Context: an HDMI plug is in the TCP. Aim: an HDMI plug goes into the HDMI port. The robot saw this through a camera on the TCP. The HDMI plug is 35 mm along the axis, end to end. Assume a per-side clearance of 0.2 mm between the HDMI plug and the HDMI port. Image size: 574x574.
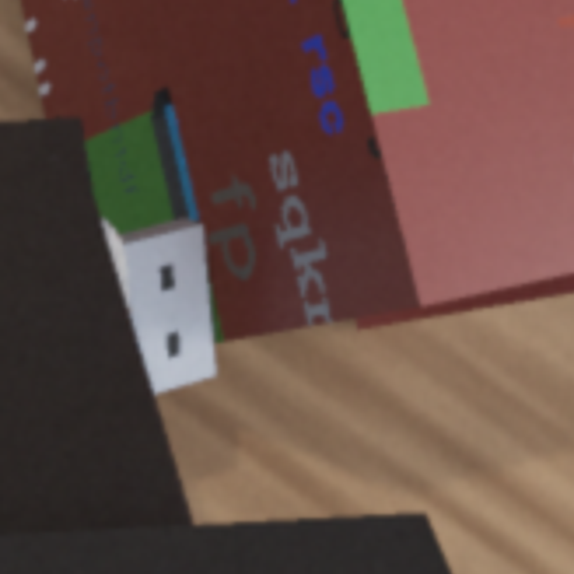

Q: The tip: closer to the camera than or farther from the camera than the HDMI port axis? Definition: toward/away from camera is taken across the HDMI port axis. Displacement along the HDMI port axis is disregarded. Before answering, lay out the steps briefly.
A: Tip at [197, 293], HDMI port at [173, 164]
Gap along the axis ≈ 3.4 mm
Pushed straight in, it lands at [229, 286]
Its miss has a component of 31.1 px closer to the camera
Scale that way ≈ 5.26 px/mm
Offset = 31.1 / 5.26 = 5.9 mm
So: closer

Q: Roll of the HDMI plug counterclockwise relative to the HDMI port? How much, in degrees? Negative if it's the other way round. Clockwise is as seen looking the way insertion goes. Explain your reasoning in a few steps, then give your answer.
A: Across its tip, its midline runs from [191, 218] to [204, 366]
Matched to the HDMI port, that would run from [176, 217] to [219, 370]
So it's rolled about 22° clockwise
So: -22

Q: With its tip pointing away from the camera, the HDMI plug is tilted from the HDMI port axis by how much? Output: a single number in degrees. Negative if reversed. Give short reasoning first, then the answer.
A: Tip at [197, 293]
10 mm back along its center line: [101, 319]
If it were straight, that would be at [100, 313]
The difference has a component of 0.0 px farther from the camera
At about 4.94 px/mm, that's 0.0 / 4.94 = 0.0 mm
Its back end leans asin(0.0 / 10) = 0° that way
So: 0
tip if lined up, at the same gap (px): [142, 169]
